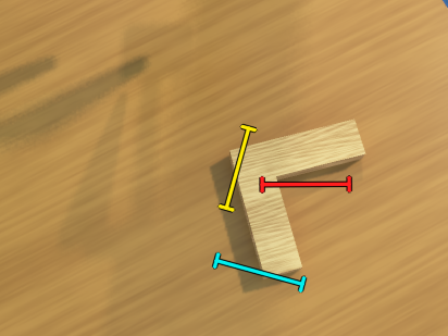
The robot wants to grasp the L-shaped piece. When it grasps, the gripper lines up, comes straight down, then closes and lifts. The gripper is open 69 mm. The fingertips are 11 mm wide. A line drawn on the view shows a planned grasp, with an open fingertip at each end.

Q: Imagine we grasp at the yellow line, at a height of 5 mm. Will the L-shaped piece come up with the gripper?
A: No
